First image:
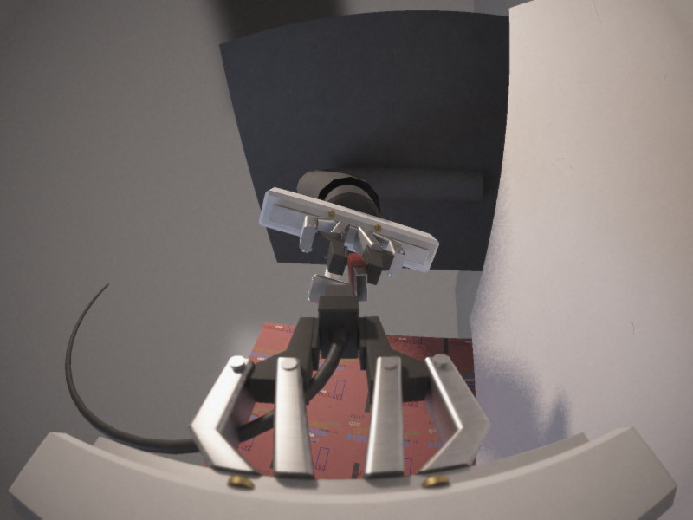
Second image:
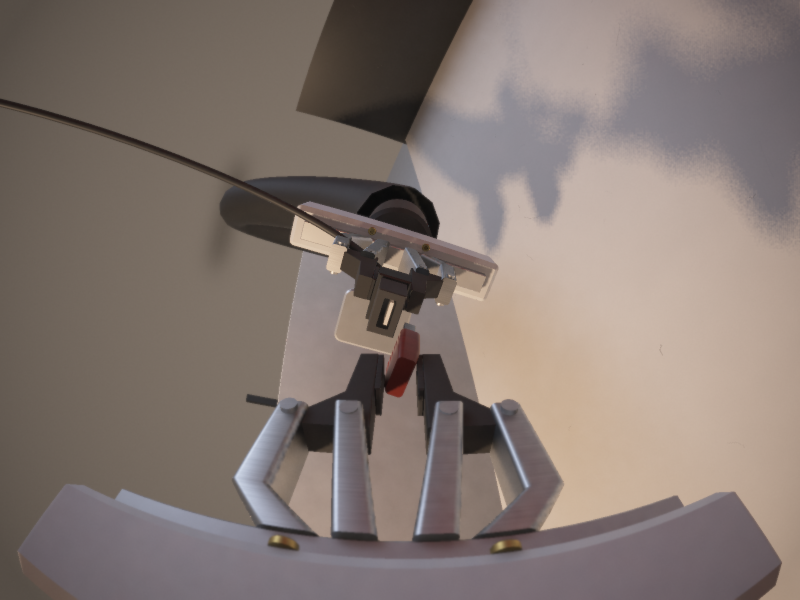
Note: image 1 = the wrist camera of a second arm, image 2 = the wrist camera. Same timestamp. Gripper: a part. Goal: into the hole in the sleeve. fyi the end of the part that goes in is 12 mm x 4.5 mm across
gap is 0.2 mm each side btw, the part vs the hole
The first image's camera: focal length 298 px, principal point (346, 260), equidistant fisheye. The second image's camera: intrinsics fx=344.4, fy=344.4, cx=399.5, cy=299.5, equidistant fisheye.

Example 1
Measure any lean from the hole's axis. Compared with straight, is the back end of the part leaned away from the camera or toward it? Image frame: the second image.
Toward the camera

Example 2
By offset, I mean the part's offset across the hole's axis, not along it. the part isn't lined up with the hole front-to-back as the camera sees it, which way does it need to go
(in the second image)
forward, toward the camera

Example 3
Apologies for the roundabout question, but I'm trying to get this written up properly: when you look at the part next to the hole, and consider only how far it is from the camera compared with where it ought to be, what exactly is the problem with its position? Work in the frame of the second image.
It's too far from the camera

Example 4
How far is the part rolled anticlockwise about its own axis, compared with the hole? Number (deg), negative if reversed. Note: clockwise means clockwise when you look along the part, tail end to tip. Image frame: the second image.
-2

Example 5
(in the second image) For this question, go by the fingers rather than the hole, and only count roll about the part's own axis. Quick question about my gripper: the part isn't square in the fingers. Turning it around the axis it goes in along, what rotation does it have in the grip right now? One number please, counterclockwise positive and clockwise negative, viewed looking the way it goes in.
-20°

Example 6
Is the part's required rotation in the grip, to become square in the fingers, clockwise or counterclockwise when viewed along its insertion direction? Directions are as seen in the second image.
Counterclockwise

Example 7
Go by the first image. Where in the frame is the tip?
(362, 288)

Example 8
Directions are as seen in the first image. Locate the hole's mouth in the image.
(339, 304)

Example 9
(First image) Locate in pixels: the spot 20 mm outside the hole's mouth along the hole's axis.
(339, 284)

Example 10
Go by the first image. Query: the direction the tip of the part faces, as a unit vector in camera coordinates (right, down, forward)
[0.09, 0.27, -0.96]

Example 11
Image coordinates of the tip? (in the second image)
(405, 337)

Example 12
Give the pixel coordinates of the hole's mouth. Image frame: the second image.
(386, 314)

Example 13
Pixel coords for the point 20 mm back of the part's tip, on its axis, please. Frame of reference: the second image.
(402, 361)

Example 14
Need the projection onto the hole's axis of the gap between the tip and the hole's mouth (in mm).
1.2 mm

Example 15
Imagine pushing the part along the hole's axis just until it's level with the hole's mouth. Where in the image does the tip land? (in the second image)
(405, 336)

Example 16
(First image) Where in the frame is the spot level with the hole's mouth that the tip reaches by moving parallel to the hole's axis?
(362, 289)

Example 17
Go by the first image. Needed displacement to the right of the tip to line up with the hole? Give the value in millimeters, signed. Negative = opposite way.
-10.0

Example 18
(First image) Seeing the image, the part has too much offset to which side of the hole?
The right
